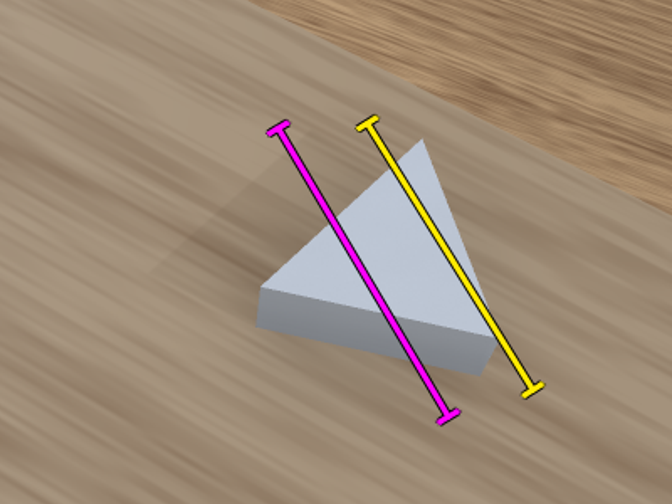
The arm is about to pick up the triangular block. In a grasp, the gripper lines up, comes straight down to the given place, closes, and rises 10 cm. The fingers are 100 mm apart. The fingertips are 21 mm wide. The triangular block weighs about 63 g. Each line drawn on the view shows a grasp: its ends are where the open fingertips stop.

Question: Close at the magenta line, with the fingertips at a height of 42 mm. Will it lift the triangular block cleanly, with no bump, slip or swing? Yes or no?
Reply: No
